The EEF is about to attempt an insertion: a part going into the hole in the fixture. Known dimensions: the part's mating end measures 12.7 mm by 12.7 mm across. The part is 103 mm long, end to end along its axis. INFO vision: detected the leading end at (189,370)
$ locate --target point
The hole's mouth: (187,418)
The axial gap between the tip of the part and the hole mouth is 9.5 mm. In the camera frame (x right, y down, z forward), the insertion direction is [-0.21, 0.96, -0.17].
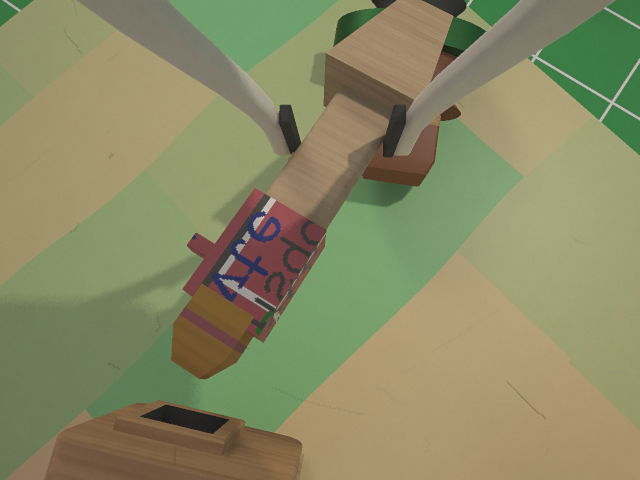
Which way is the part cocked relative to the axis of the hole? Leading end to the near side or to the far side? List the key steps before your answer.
If it were straight, the part would be seen about 82° from end-on
It's seen about 85° from end-on
Its tail end leans 85 - 82 = 3° to the far side, so its leading end points to the near side
=> near side
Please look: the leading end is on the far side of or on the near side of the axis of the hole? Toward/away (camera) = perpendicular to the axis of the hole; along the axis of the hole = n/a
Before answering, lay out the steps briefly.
Leading end at (189,370), hole at (187,418)
Gap along the axis ≈ 9.5 mm
Pushed straight in, it lands at (176,418)
Its miss has a component of 2.1 px to the near side
Scale that way ≈ 1.23 px/mm
Offset = 2.1 / 1.23 = 1.7 mm
=> near side
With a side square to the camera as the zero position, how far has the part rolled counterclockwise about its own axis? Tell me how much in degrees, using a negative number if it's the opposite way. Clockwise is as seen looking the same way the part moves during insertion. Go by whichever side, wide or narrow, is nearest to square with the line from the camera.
-13
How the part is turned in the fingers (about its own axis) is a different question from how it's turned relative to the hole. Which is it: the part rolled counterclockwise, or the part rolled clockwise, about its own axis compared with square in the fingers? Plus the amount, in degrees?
counterclockwise, 4°
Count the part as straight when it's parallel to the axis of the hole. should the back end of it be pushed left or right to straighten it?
left
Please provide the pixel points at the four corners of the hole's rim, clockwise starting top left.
(139,416), (166,404), (229,419), (212,434)
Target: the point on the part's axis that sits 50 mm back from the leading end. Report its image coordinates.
(318,178)
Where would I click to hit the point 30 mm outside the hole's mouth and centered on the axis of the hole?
(224,274)
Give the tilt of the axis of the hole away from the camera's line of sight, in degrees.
77°
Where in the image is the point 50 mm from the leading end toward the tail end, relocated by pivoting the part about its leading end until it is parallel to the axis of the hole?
(248,141)
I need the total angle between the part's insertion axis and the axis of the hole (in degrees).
21°
